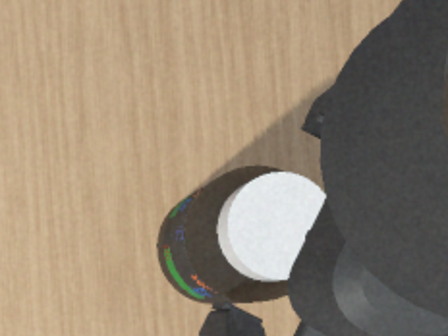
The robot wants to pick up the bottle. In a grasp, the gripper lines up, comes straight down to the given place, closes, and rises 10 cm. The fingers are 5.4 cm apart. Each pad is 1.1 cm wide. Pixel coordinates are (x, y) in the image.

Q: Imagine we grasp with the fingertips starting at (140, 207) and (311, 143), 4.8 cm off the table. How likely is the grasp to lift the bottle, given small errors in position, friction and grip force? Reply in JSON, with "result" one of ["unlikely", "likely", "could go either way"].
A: {"result": "unlikely"}
